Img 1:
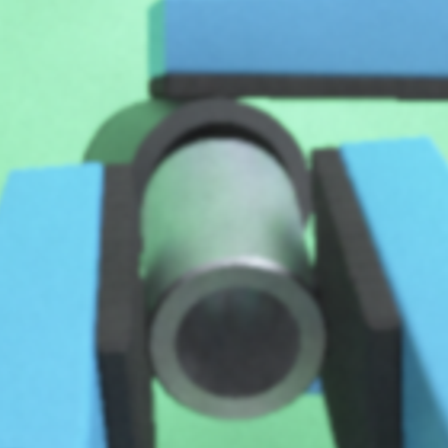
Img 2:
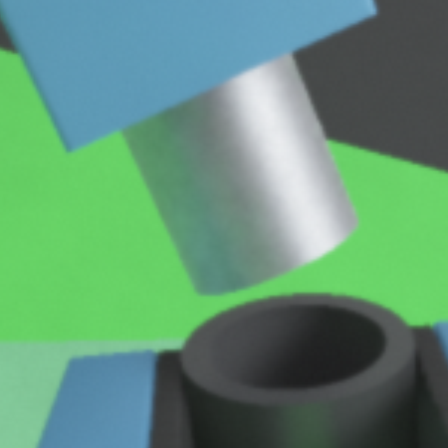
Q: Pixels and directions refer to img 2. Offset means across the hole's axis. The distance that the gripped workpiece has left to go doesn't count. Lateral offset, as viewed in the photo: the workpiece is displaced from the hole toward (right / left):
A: Left
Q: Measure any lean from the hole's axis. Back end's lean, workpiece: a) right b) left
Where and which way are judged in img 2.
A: b
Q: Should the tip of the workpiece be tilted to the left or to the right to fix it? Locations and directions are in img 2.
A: The tip should be tilted to the left.
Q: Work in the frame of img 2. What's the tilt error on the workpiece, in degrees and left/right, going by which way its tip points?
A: 18° right
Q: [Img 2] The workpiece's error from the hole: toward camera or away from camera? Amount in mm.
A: Away from camera, 2.1 mm.
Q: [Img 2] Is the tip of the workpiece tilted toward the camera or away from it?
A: toward
